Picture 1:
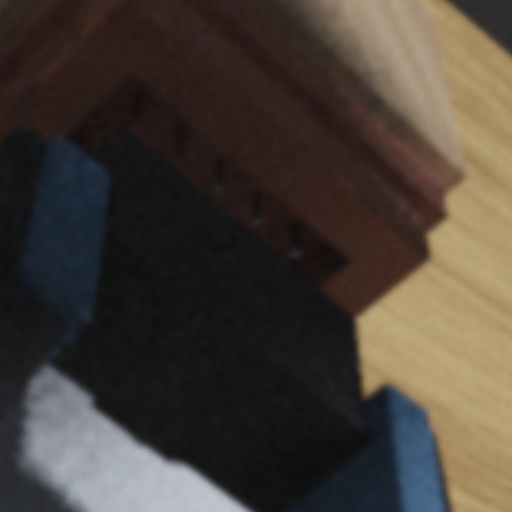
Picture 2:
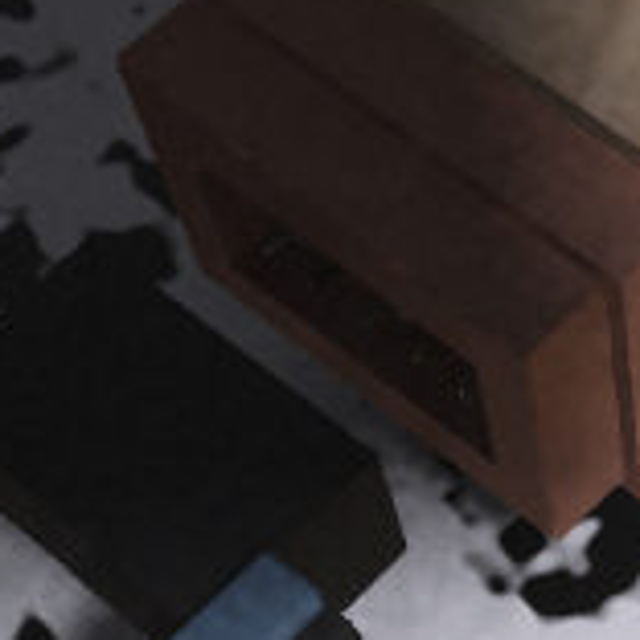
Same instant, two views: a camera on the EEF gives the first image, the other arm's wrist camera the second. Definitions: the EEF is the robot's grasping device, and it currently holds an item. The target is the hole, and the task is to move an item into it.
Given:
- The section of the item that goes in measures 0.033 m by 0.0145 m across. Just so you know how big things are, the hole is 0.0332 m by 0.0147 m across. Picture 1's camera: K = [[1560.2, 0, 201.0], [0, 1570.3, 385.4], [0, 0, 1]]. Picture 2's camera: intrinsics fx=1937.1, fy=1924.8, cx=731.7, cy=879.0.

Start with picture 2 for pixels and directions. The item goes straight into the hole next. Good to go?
Yes. It's lined up and straight, so guide it straight in.

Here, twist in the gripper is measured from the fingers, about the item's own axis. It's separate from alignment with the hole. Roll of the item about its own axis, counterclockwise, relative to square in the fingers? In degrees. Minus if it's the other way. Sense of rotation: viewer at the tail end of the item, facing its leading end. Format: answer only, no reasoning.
-3

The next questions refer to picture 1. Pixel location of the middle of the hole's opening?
(199, 212)

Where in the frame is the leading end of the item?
(197, 267)

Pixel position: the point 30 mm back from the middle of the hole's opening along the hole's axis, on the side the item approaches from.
(191, 379)

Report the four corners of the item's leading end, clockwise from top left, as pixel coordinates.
(30, 215), (124, 123), (357, 317), (261, 395)

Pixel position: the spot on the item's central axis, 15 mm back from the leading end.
(193, 353)

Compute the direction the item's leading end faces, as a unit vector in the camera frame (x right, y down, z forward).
[0.02, -0.61, 0.79]

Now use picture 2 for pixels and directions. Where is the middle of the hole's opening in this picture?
(344, 312)

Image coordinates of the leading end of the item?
(254, 394)

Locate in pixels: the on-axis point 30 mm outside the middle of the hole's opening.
(85, 545)

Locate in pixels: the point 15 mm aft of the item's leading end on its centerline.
(123, 512)

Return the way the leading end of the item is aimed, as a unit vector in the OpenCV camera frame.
[0.65, -0.71, 0.26]

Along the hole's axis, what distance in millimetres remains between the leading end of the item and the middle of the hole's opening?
10.9 mm

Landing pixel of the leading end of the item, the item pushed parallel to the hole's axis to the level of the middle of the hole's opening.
(344, 312)

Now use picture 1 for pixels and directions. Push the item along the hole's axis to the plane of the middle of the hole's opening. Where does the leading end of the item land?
(199, 213)
